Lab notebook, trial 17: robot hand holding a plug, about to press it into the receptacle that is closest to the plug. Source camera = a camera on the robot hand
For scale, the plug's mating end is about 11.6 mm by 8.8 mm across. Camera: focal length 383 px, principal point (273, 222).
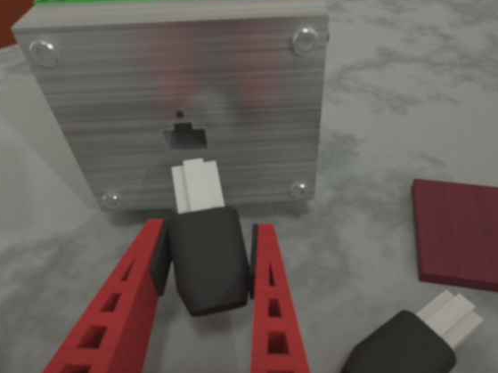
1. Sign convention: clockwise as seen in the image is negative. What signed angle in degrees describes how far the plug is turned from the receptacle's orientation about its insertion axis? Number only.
-3
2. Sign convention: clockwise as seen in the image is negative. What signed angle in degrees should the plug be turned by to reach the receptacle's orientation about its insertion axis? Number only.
3
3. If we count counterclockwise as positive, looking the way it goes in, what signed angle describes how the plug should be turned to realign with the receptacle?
3°
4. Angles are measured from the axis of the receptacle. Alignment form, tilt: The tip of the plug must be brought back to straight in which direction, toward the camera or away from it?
The tip must be brought back 18° away from the camera.
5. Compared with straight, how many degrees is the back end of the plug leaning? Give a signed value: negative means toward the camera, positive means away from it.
+18°
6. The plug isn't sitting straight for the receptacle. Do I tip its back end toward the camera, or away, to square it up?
Toward
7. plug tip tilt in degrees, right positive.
-15
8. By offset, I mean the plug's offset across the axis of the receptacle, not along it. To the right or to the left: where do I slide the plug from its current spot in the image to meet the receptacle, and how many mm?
To the left, 3.6 mm
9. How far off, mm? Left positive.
-3.6 mm
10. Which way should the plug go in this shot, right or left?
It should go left.
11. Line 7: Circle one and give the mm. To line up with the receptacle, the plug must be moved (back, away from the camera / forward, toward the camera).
Forward, toward the camera, 1.1 mm
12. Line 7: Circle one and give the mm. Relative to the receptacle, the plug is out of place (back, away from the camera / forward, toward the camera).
Back, away from the camera, 1.1 mm
